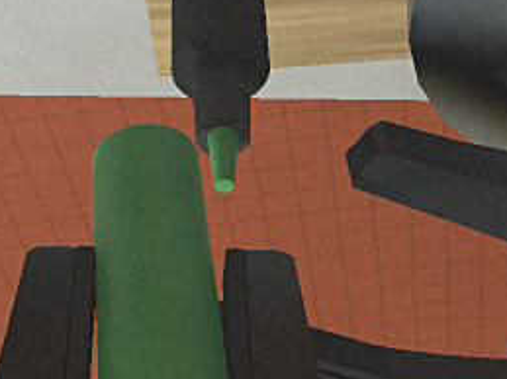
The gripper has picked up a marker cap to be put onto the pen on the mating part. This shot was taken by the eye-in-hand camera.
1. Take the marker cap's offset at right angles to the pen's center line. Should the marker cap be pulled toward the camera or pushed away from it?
pushed
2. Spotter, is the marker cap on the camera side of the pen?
Yes
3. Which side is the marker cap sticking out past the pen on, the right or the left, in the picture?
left
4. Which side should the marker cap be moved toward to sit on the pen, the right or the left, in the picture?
right
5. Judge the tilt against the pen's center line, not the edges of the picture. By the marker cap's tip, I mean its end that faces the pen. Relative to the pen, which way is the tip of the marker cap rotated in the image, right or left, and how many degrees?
Left, 5 degrees
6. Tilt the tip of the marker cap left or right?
Right
